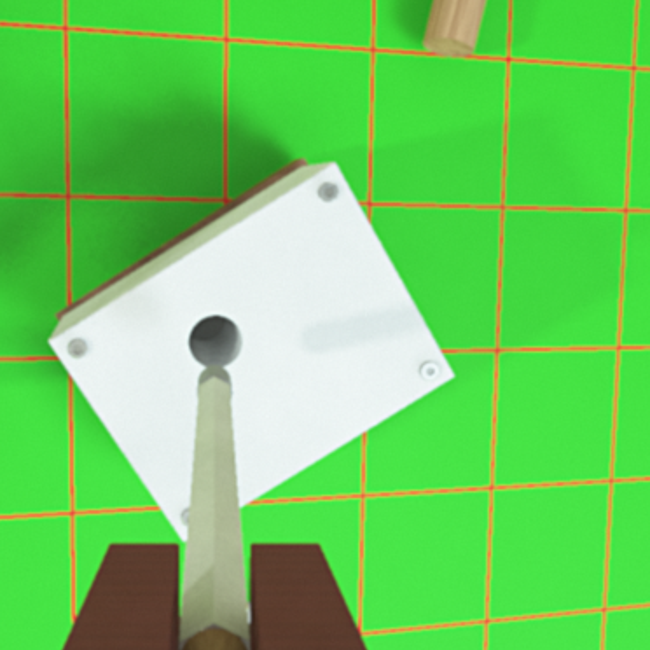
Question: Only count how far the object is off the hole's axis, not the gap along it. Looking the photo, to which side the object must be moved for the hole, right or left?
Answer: Right

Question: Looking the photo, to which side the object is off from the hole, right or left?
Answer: Left

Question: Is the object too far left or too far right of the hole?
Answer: left

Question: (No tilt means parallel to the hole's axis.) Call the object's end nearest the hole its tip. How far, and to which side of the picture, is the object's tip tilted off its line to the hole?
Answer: 5° to the right

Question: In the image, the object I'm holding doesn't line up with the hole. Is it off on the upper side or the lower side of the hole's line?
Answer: lower
